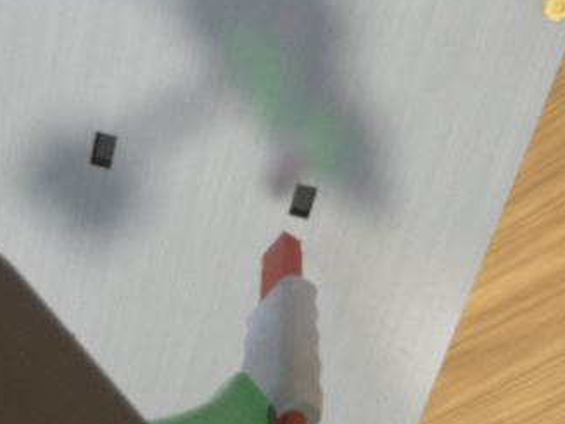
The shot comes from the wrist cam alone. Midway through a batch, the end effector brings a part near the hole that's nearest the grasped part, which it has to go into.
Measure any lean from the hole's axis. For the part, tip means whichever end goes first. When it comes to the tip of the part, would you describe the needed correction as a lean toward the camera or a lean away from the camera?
Away
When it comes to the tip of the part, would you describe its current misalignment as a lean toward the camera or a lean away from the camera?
Toward
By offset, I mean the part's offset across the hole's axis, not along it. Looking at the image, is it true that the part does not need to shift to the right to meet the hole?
No
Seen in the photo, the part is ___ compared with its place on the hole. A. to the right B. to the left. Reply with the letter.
B
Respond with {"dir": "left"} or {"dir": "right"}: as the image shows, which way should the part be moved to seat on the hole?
{"dir": "right"}
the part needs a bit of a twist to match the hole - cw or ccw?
ccw
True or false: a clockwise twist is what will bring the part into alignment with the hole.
False
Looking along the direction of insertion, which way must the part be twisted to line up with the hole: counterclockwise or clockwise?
counterclockwise
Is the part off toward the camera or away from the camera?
away from the camera
